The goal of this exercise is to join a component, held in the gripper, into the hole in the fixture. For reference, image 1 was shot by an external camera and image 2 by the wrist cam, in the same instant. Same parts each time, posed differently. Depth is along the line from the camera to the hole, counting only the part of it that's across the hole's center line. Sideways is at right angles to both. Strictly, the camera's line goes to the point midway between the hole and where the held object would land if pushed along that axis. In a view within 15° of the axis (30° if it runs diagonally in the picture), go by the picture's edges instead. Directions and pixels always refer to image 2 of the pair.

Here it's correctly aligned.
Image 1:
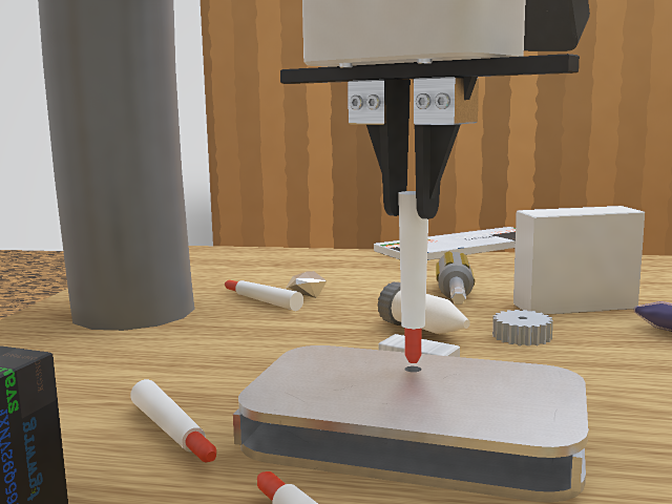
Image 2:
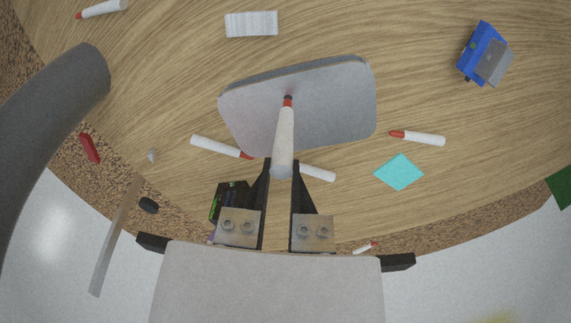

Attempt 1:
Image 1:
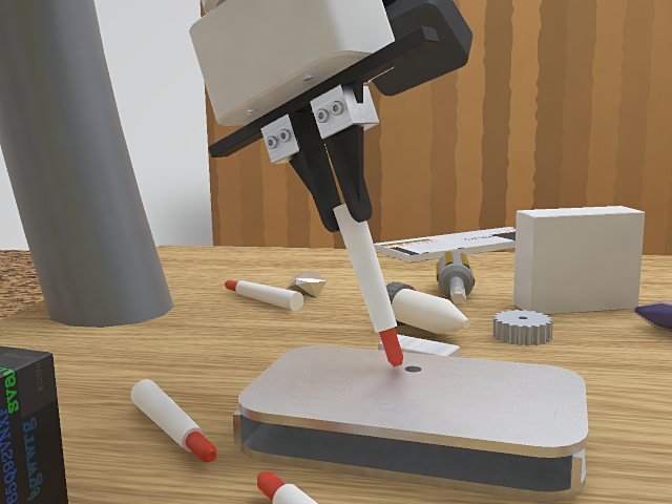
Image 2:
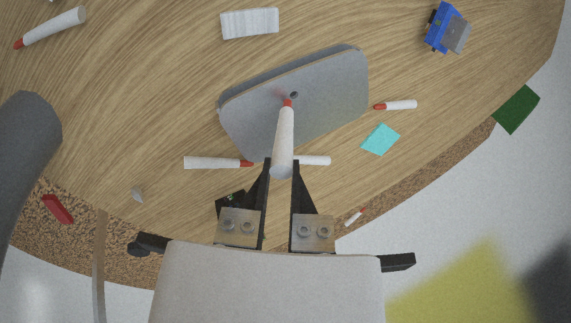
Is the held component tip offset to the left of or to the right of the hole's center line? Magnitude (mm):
6.4 mm left

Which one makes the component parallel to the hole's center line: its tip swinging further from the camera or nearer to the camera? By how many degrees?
13 degrees nearer

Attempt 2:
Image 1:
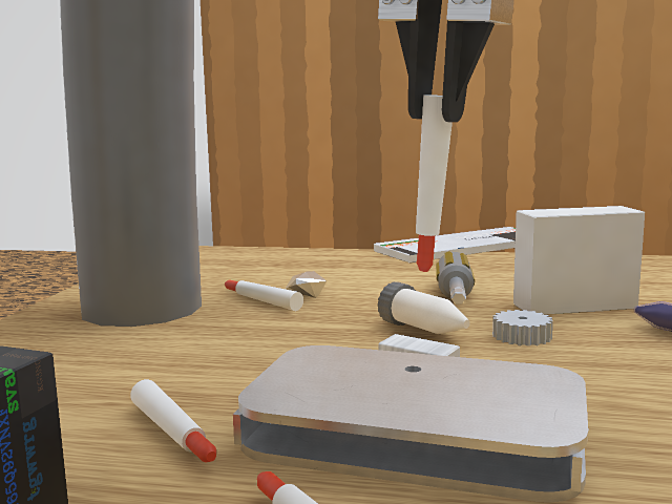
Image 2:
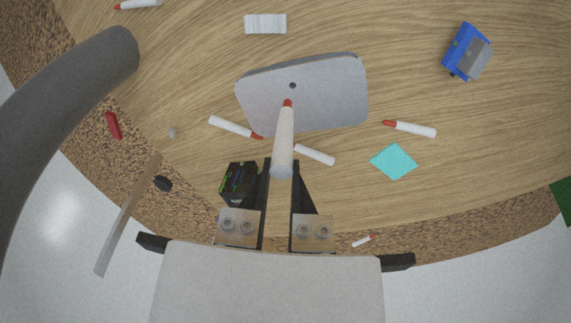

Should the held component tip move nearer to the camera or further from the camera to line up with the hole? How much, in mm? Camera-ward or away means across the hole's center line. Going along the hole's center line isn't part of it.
7.6 mm further

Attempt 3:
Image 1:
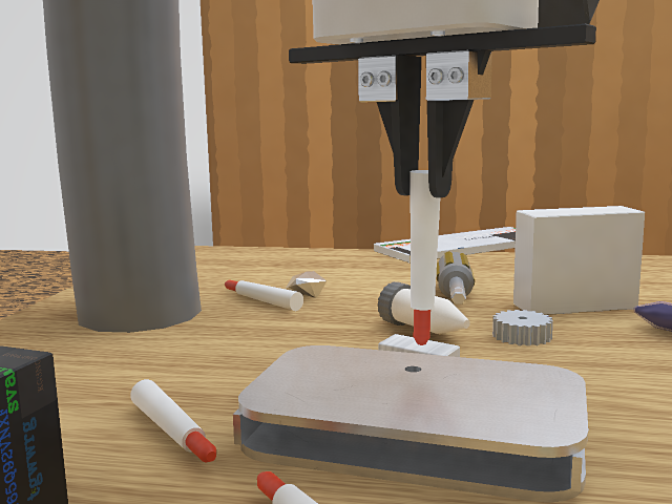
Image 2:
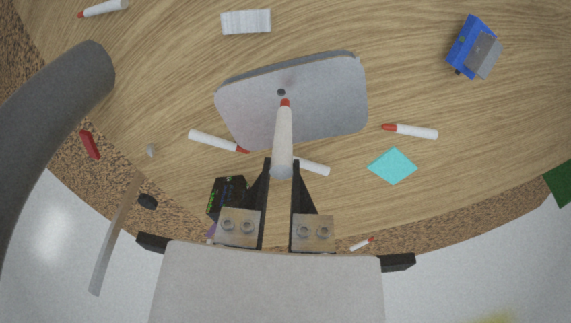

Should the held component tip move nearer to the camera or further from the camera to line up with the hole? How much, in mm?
0.5 mm further

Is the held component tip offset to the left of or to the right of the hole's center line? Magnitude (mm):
3.8 mm right

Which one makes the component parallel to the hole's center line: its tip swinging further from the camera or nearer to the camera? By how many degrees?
0 degrees

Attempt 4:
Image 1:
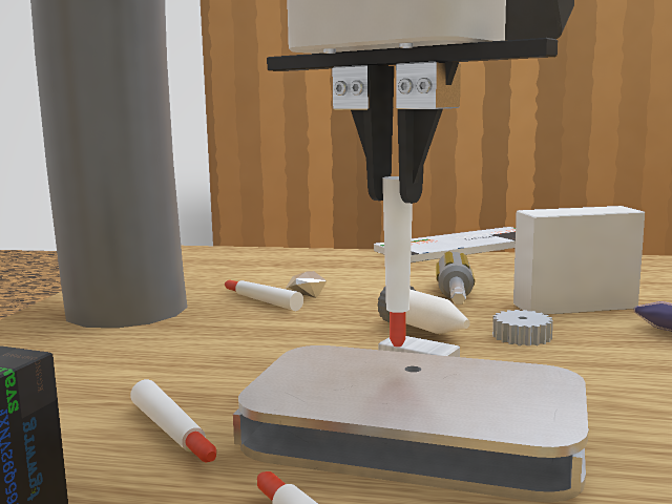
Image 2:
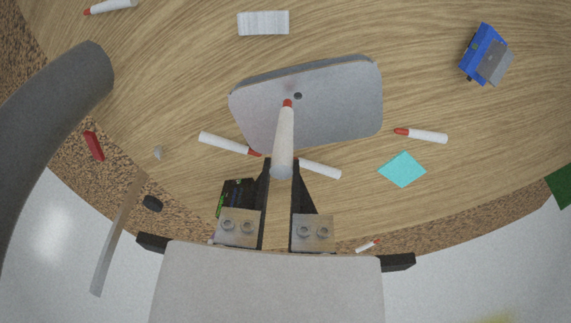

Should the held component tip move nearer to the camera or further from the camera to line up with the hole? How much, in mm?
0.4 mm further

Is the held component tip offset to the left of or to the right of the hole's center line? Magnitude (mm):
7.8 mm left

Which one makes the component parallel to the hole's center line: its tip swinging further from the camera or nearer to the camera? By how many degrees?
0 degrees
